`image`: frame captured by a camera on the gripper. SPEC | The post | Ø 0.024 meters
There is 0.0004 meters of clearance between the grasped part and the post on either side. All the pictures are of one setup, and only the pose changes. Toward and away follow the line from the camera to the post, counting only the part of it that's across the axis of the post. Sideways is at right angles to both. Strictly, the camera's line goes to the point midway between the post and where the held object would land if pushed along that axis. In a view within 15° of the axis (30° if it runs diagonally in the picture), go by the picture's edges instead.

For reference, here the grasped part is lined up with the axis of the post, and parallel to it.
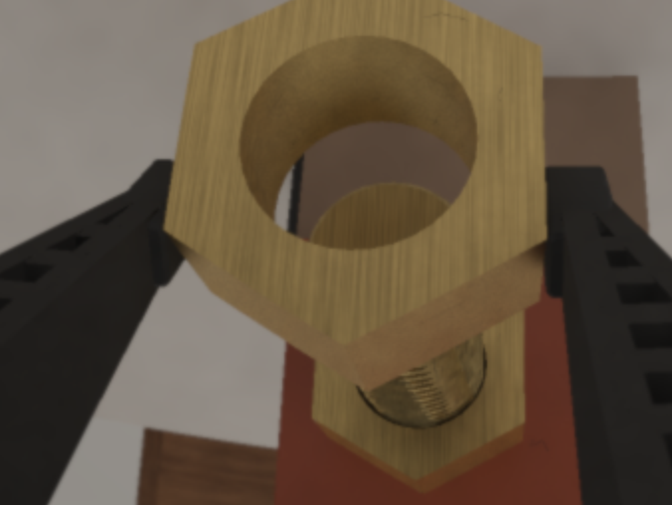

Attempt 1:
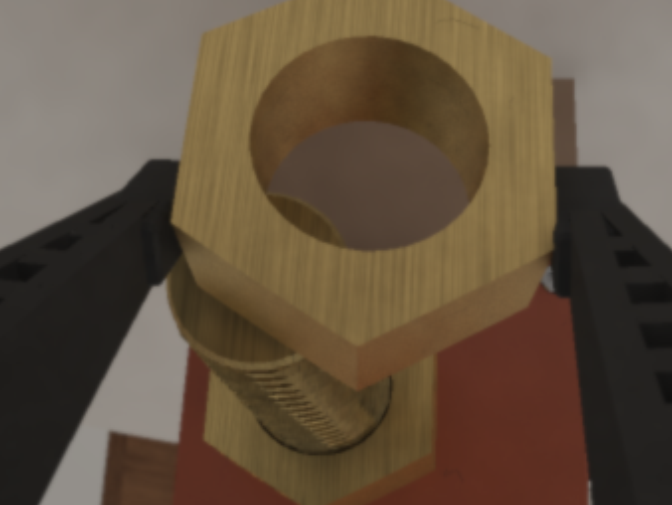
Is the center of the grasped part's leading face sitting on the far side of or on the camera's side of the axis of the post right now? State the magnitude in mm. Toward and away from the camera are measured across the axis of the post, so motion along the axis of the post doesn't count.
2 mm to the far side

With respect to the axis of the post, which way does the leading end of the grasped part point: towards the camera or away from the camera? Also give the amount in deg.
2.3° away

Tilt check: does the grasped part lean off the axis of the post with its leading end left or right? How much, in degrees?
5.1° left

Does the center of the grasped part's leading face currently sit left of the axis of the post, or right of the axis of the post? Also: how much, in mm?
15 mm right
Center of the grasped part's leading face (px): (367, 212)
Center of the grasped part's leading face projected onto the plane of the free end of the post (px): (368, 218)

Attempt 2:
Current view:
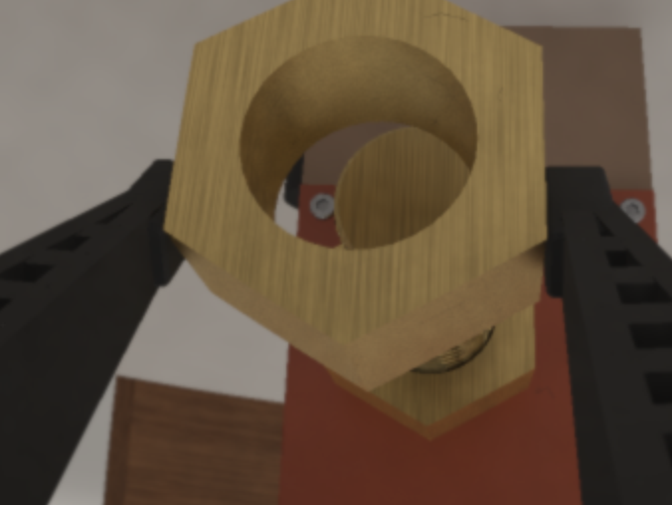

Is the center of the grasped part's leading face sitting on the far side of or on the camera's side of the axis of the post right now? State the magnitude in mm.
6 mm to the camera's side

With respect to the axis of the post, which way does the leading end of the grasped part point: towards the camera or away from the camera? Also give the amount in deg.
2.8° towards

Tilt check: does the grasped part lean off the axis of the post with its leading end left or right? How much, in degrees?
1.4° right

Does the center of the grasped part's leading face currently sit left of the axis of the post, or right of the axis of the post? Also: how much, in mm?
5 mm left
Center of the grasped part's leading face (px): (377, 212)
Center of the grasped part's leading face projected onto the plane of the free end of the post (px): (384, 248)
